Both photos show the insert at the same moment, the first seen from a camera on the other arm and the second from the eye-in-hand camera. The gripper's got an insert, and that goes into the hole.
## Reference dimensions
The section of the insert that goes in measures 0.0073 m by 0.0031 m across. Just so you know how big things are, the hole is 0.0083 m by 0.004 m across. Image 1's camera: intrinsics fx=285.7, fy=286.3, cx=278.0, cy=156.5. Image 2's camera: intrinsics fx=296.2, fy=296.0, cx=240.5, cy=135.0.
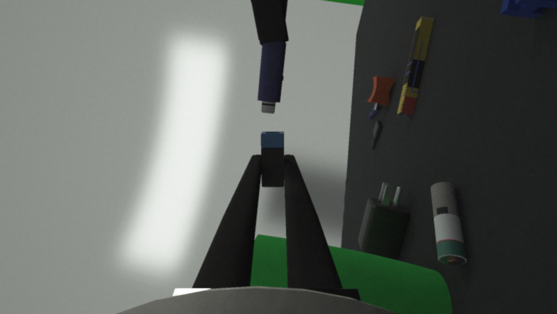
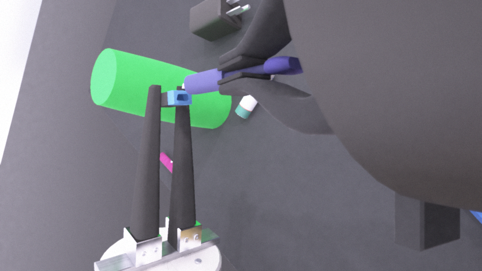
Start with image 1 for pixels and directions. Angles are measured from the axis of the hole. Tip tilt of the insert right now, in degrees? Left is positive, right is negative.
+6°
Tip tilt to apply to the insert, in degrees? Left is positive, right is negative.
-6°
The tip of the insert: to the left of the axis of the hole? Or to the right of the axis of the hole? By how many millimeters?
2.6 mm left
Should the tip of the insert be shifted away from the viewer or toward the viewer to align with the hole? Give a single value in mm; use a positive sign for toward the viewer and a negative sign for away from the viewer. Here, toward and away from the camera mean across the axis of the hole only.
+5.2
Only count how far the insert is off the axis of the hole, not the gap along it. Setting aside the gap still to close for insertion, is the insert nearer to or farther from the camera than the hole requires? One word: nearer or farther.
farther
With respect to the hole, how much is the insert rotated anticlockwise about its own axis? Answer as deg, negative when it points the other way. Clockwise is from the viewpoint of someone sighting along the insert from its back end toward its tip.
+2
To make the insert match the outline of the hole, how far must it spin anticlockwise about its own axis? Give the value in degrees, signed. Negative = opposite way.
-2
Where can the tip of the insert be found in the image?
(267, 112)
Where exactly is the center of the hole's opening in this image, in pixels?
(272, 132)
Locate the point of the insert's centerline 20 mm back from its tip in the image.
(271, 74)
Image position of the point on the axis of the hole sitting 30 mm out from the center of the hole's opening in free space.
(272, 73)
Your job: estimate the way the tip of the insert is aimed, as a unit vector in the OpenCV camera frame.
[-0.11, 0.96, 0.26]
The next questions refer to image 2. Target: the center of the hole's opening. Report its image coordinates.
(182, 97)
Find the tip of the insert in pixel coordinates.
(186, 86)
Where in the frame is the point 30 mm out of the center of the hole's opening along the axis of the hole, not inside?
(211, 91)
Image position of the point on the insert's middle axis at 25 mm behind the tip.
(215, 80)
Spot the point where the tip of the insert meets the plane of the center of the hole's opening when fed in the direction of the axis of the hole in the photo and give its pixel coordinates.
(178, 88)
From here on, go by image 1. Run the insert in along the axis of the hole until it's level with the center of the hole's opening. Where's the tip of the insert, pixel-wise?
(267, 130)
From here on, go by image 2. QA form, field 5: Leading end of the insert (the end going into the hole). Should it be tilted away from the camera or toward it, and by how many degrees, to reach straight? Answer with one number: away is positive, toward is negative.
6°
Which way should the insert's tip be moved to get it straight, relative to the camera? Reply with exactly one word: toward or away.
away
